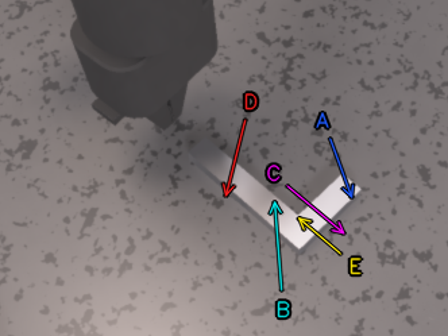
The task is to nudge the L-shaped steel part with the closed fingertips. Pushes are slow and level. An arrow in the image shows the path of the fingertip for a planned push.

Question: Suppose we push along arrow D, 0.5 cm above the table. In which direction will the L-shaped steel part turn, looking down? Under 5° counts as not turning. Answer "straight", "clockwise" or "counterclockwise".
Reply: counterclockwise

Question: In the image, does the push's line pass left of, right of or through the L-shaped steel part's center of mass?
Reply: Left of it

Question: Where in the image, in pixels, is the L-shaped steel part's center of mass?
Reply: (273, 197)

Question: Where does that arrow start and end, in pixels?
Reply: From (245, 120) to (226, 195)
